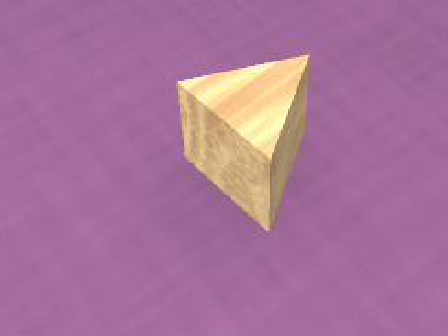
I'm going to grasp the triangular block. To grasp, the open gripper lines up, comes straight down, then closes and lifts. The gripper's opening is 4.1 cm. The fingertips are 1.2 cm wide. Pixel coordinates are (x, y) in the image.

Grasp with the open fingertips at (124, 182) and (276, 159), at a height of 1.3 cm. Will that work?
No
